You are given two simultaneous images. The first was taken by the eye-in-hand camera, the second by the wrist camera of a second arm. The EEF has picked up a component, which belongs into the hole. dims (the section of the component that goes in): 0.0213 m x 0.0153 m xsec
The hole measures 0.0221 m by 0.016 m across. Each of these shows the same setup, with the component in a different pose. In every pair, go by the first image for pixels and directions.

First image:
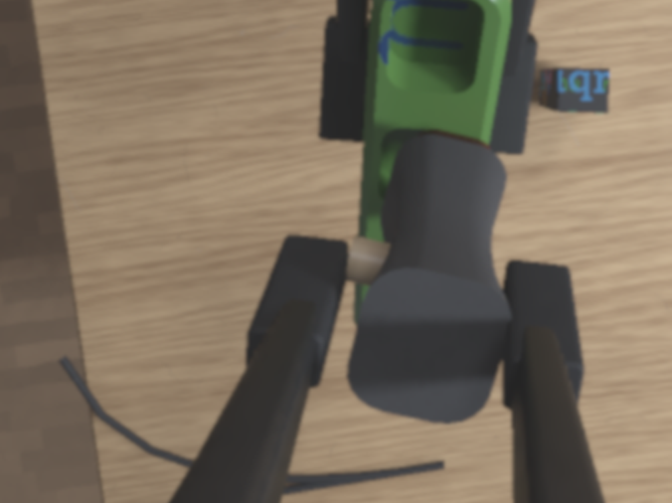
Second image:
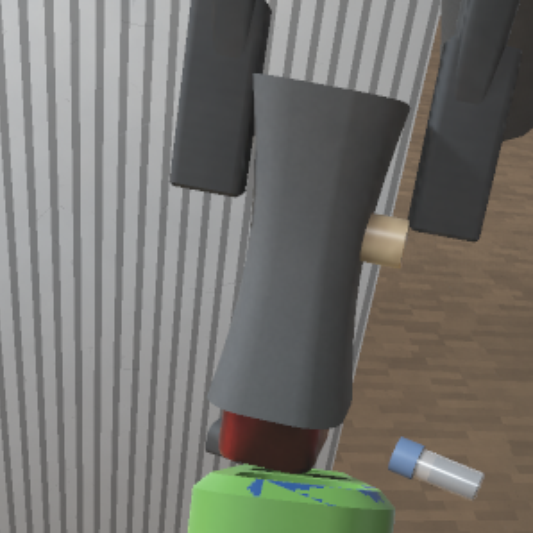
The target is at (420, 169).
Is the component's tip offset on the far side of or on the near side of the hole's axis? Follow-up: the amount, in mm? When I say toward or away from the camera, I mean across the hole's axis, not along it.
1 mm to the near side
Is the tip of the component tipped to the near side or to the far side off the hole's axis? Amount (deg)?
20.4 degrees to the far side
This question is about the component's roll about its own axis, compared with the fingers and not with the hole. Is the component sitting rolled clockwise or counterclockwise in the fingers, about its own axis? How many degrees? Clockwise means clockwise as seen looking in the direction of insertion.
7.4 degrees clockwise
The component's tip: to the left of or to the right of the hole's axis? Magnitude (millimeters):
5 mm right
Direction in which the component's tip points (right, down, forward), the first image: [0.02, -0.37, 0.93]

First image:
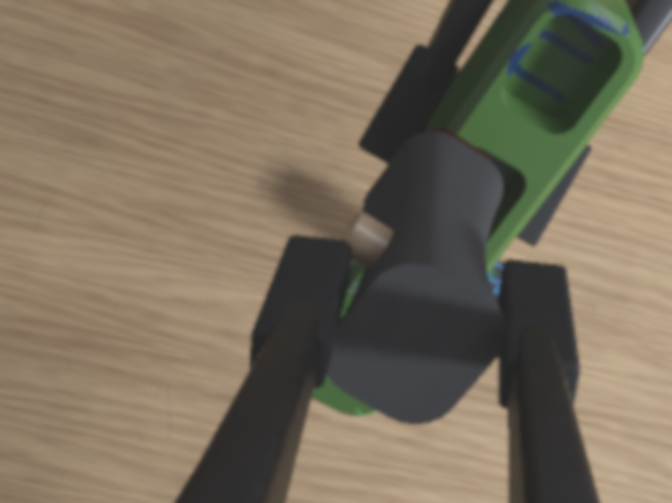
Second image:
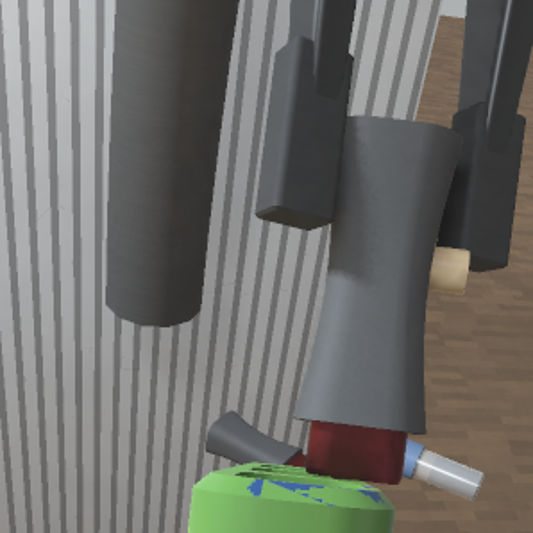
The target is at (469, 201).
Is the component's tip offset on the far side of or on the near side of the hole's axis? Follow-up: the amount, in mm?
4 mm to the near side
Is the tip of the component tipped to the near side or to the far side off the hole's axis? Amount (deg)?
1.6 degrees to the far side
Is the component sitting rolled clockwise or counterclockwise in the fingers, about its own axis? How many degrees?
28.5 degrees clockwise
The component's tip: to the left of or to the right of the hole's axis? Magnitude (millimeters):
7 mm left
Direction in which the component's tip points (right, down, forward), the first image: [0.02, -0.37, 0.93]

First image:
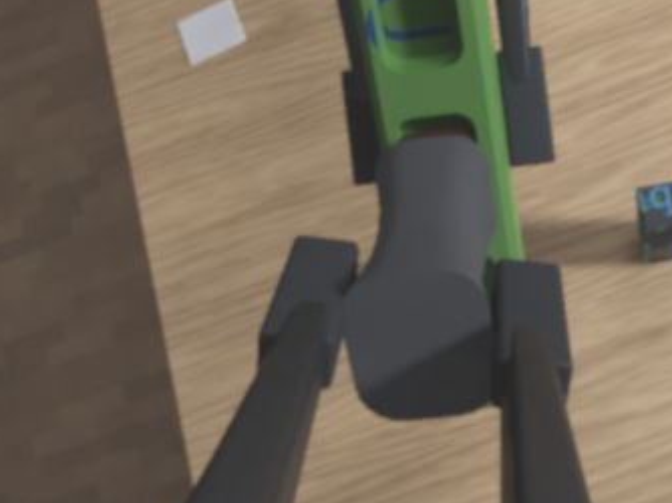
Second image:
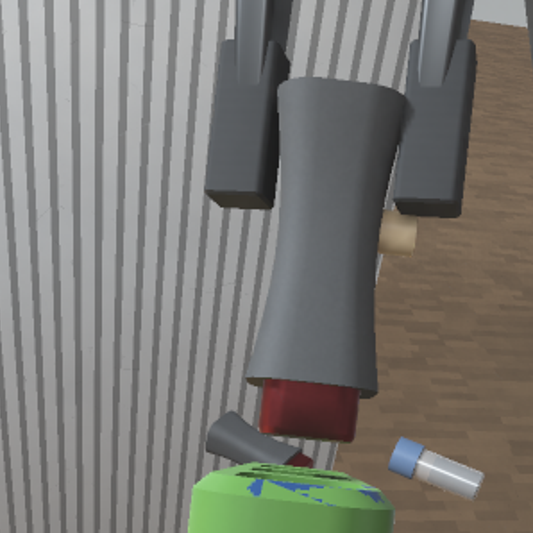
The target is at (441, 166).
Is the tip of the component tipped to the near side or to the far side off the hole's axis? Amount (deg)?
0.2 degrees to the near side
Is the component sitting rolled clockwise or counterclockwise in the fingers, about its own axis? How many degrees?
14.8 degrees counterclockwise
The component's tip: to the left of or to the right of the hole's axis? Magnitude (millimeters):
0 mm
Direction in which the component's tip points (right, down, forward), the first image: [0.02, -0.37, 0.93]

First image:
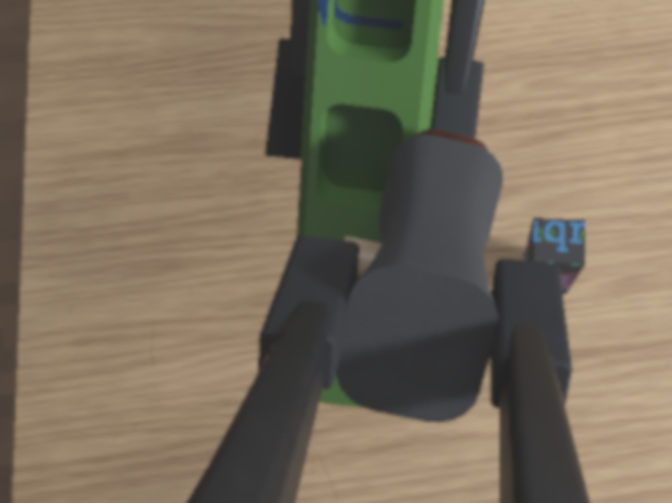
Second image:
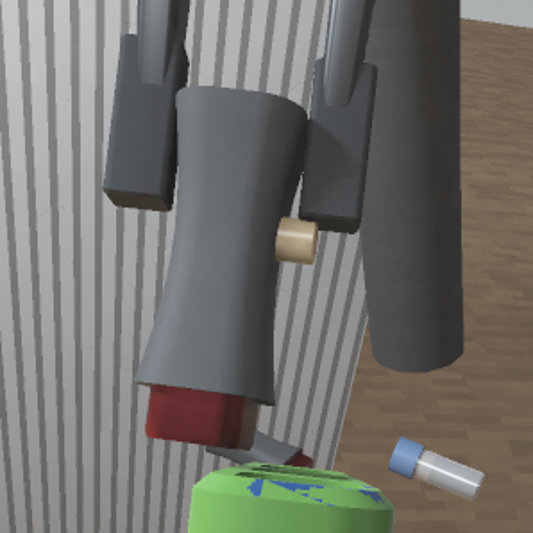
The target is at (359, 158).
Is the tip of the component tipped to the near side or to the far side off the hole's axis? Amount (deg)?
0.0 degrees
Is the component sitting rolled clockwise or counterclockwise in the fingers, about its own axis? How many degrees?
5.4 degrees clockwise
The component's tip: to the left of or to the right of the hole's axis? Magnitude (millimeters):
17 mm right
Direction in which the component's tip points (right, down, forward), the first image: [0.05, -0.36, 0.93]

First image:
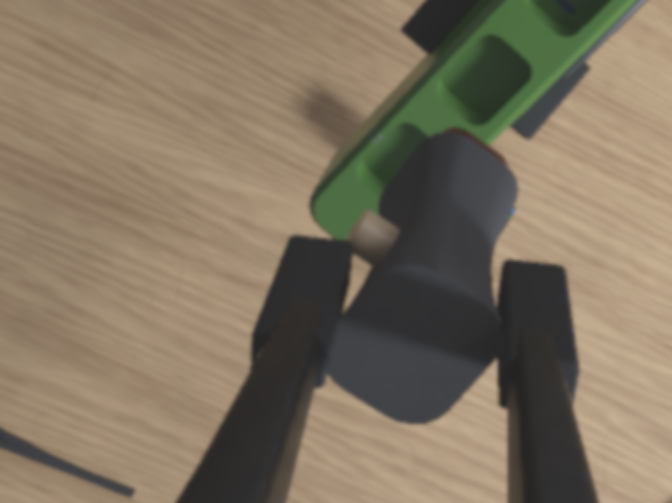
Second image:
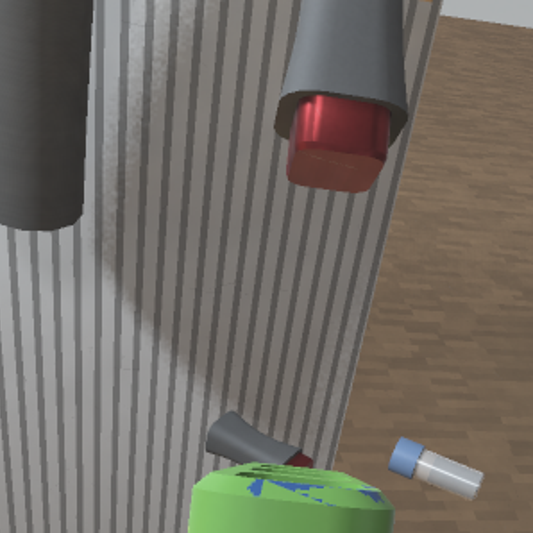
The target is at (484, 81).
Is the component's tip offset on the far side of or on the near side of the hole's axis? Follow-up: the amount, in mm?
2 mm to the far side
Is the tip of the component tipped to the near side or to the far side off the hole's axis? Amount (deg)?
0.1 degrees to the far side
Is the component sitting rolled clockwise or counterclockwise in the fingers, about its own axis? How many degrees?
28.9 degrees clockwise
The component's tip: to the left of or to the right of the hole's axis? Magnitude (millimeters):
1 mm left
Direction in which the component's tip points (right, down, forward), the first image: [0.09, -0.37, 0.92]
